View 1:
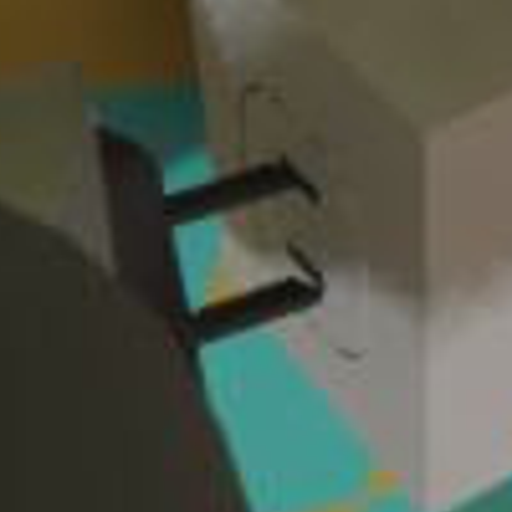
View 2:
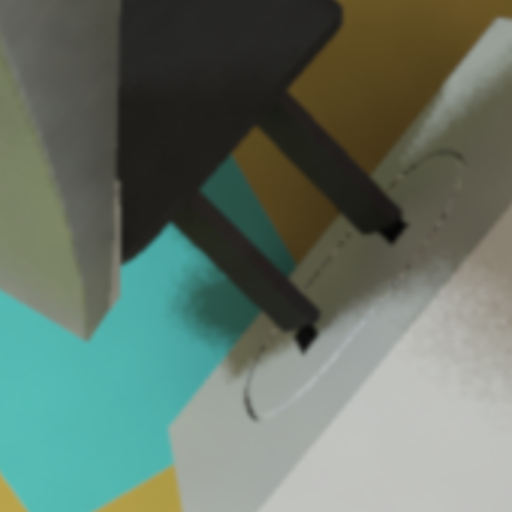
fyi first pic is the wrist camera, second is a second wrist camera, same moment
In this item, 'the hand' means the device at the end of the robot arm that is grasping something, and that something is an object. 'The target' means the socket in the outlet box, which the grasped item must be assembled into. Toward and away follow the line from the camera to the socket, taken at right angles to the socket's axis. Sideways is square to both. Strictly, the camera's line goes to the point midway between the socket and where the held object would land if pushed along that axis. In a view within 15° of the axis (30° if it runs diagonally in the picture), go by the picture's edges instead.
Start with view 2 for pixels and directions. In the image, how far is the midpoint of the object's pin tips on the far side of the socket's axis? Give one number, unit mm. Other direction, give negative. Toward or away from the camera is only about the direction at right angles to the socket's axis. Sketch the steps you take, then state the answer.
View 2: tip at (345, 275), socket at (349, 282)
View 1: tip at (299, 230), socket at (302, 224)
Let g be the gap along the axis, d the offset away from view 2's camera, and s the offset downward in view 2
s ≈ -0.4 mm
In view 2 it looks 0.7 mm out along the axis: 0.97 g + 0.25 d = 0.7
In view 1 it looks 0.5 mm across the axis (down is positive): -0.71 d + 0.71 s = 0.5
Solving: g = 1.0 mm, d = -1.1 mm
=> -1.1

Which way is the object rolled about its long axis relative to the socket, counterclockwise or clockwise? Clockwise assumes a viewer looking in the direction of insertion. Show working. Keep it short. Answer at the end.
Across its tip, its midline runs from (300, 331) to (390, 220)
Matched to the socket, that would run from (291, 329) to (401, 219)
So it's rolled about 26° counterclockwise
=> counterclockwise

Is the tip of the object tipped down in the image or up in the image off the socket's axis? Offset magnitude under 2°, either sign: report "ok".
down

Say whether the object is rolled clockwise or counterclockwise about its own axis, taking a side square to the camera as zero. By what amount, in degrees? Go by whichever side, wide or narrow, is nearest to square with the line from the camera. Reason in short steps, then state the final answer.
Across its tip, its midline runs from (300, 331) to (390, 220)
Square to the camera, that would run from (291, 330) to (400, 219)
So it's rolled about 25° counterclockwise
=> 25° counterclockwise
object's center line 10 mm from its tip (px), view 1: (212, 260)
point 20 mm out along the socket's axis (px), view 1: (131, 304)
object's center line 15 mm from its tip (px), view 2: (229, 157)
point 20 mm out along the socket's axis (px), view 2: (177, 145)
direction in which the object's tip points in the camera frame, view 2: [0.69, 0.66, 0.30]
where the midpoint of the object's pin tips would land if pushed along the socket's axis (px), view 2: (353, 281)
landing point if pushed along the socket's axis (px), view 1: (307, 226)

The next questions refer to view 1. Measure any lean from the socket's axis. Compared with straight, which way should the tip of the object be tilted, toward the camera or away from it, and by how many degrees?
Toward the camera, 3°
